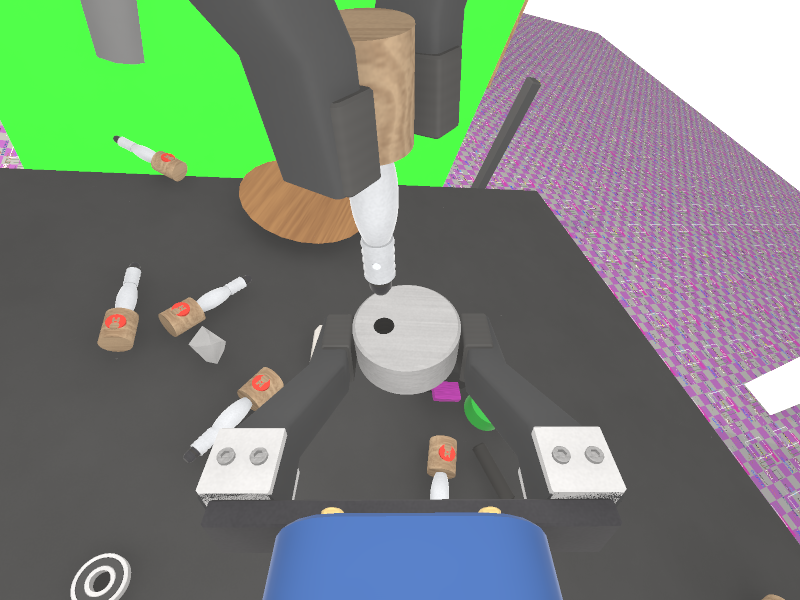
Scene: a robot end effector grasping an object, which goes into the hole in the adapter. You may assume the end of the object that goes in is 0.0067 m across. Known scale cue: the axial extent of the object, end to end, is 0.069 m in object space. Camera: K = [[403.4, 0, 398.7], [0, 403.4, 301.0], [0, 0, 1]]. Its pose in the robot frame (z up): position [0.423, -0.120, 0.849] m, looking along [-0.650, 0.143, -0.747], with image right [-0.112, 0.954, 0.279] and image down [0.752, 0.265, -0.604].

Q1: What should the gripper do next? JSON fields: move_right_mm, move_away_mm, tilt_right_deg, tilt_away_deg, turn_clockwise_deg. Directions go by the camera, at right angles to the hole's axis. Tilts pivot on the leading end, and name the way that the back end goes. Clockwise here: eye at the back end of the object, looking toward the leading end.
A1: {"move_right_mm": -0.1, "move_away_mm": 0.0, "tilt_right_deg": 0, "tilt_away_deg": 0, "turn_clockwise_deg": 0}

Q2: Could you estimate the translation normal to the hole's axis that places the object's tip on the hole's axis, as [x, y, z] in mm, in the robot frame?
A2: [0.0, -0.1, 0.0]

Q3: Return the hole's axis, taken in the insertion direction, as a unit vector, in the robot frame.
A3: [0.00, 0.30, -0.95]
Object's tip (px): [381, 289]
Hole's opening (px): [383, 325]
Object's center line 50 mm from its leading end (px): [368, 128]
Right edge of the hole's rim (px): [394, 324]
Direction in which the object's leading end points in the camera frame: [0.02, 0.65, 0.76]
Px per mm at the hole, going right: 3.0
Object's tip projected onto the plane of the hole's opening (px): [384, 325]
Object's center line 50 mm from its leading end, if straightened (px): [368, 127]
